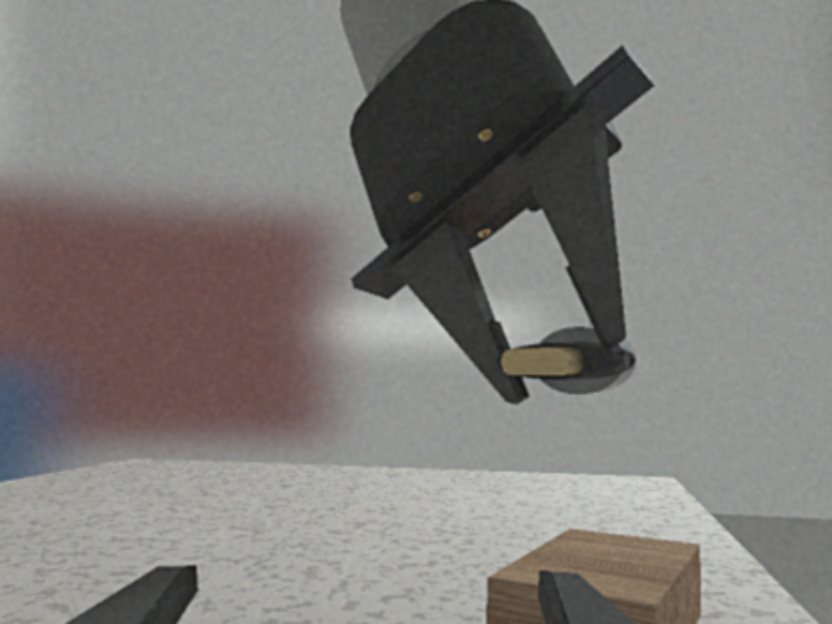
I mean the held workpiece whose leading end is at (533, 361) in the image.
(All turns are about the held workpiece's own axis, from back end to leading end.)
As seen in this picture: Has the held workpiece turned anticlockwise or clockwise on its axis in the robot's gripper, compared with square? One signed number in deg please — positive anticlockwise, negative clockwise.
-29
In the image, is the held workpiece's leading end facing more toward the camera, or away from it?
Toward
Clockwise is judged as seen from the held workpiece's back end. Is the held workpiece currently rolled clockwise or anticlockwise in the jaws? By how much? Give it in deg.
29° anticlockwise
